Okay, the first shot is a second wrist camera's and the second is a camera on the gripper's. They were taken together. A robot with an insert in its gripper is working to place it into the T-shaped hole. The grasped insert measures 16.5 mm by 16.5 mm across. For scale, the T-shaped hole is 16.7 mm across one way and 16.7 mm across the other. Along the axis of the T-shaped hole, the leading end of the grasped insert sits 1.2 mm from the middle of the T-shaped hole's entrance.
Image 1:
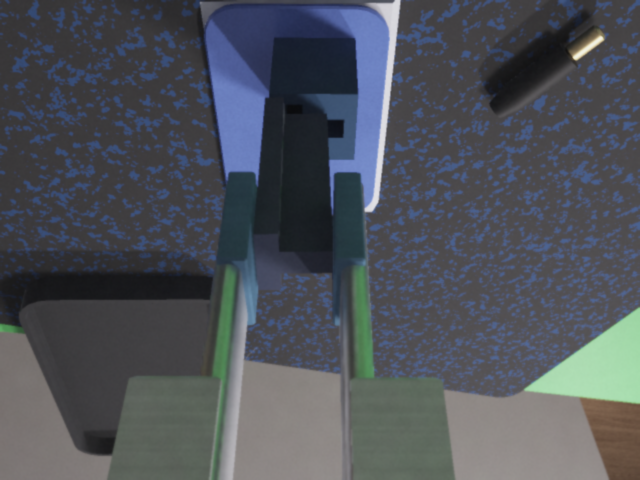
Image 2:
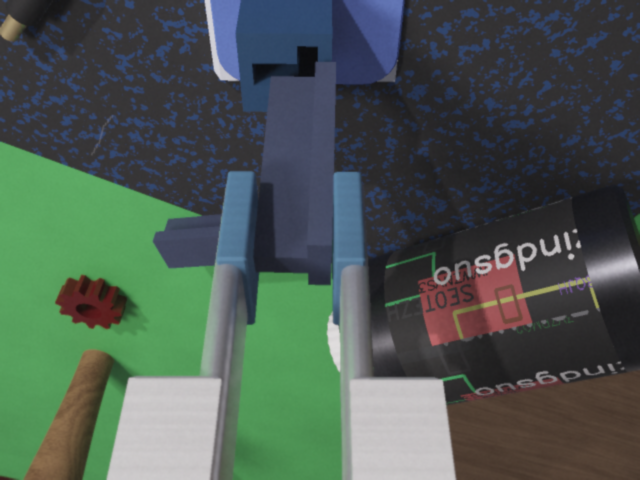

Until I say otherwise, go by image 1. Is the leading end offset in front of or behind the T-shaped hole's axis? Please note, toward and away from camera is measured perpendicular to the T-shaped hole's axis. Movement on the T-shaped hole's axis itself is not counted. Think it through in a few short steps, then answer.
Image 1: leading end at (296, 124), T-shaped hole at (313, 128)
Image 2: leading end at (303, 86), T-shaped hole at (285, 74)
Let g be the gap along the axis, d the offset away from image 1's camera, and s the offset to the right in image 1
s ≈ -4.7 mm
In image 1 it looks -1.1 mm out along the axis: 0.65 g + 0.76 d + 0.02 s = -1.1
In image 2 it looks 2.5 mm out along the axis: 0.57 g - 0.82 d + 0.05 s = 2.5
Solving: g = 1.3 mm, d = -2.4 mm
So: In front
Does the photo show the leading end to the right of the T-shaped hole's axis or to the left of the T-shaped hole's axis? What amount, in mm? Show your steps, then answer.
Leading end at (296, 124), T-shaped hole at (313, 128)
Gap along the axis ≈ 1.2 mm
Pushed straight in, it lands at (296, 121)
Its miss has a component of 17.2 px to the left
Scale that way ≈ 3.63 px/mm
Offset = 17.2 / 3.63 = 4.7 mm
So: Left, 4.7 mm
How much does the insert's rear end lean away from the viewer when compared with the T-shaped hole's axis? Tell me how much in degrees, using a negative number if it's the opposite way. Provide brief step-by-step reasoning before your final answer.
If it were straight, the insert would be seen about 40° from end-on
It's seen about 32° from end-on
Its rear end leans 40 - 32 = 8° toward the viewer, so its leading end points away from the viewer
So: -8
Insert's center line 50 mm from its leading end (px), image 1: (294, 249)
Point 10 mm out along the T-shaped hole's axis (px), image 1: (313, 153)
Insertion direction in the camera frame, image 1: [0.01, -0.77, 0.64]
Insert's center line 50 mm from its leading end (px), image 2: (293, 249)
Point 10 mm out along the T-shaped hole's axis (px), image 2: (283, 98)
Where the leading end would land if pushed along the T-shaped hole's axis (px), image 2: (303, 83)
